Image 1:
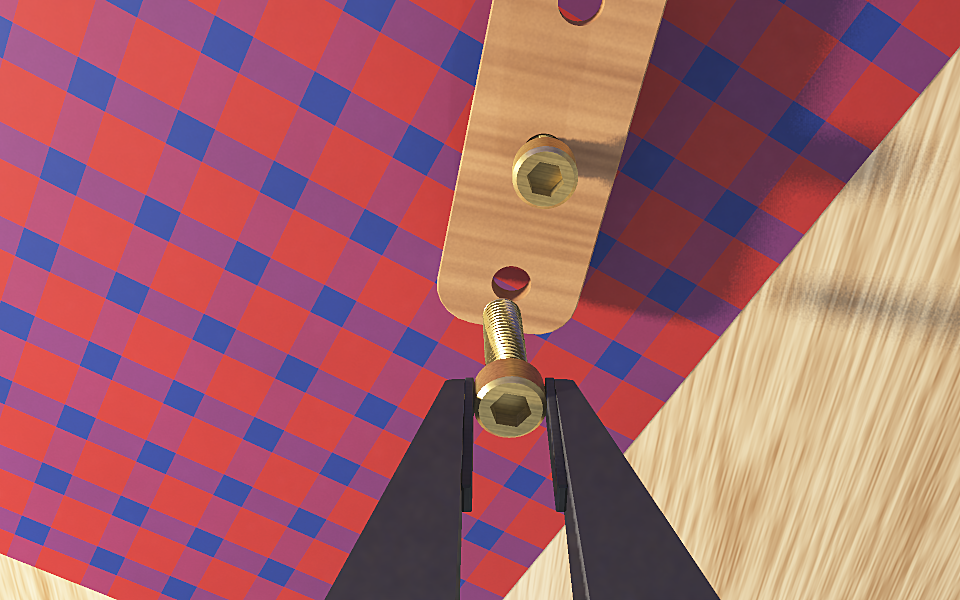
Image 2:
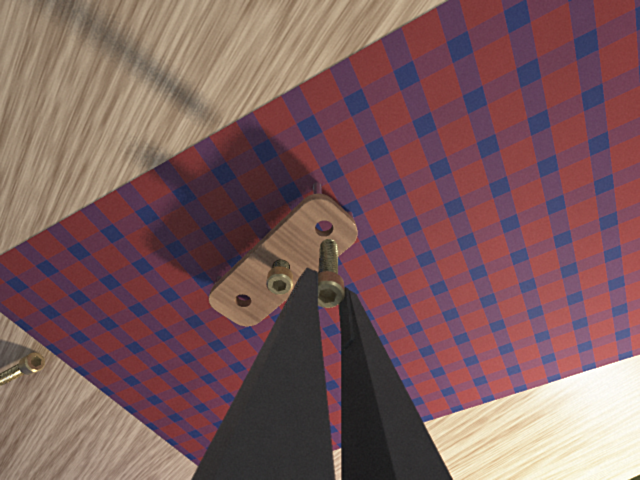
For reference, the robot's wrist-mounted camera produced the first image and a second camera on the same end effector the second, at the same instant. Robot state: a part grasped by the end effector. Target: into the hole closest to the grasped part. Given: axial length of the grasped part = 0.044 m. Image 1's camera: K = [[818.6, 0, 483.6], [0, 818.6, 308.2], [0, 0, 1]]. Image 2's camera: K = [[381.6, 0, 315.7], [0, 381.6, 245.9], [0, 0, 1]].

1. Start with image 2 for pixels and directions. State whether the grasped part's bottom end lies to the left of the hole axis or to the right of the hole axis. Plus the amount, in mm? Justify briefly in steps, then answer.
Tip at (328, 246), hole at (324, 228)
Gap along the axis ≈ 17.6 mm
Pushed straight in, it lands at (327, 230)
Its miss has a component of 3.1 px right
Scale that way ≈ 1.7 px/mm
Offset = 3.1 / 1.7 = 1.8 mm
=> Right, 1.8 mm
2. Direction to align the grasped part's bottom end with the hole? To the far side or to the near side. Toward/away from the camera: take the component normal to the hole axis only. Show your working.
Image 2: tip at (328, 246), hole at (324, 228)
Image 1: tip at (501, 314), hole at (511, 284)
Let g be the gap along the axis, d the offset away from image 2's camera, and s the offset to the right in image 2
s ≈ 1.8 mm
In image 2 it looks 9.8 mm out along the axis: 0.49 g + 0.87 d - 0.01 s = 9.8
In image 1 it looks 7.8 mm out along the axis: 0.44 g - 0.7 d + 0.56 s = 7.8
Solving: g = 17.6 mm, d = 1.4 mm
=> Near side
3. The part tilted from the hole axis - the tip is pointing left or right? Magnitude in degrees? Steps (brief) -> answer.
Tip at (328, 246)
30 mm back along its center line: (327, 277)
If it were straight, that would be at (331, 278)
The difference has a component of 3.9 px left
At about 2.07 px/mm, that's 3.9 / 2.07 = 1.9 mm
Its rear end leans asin(1.9 / 30) = 4° that way, so its tip points right
=> Right, 4 deg
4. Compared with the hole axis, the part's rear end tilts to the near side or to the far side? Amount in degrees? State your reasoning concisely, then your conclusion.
If it were straight, the part would be seen about 32° from end-on
It's seen about 31° from end-on
Its rear end leans 32 - 31 = 1° to the near side, so its tip points to the far side
=> Near side, 1 deg
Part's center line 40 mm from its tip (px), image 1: (509, 399)
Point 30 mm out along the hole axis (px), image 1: (510, 338)
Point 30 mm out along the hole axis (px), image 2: (326, 256)
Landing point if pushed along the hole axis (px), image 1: (503, 283)
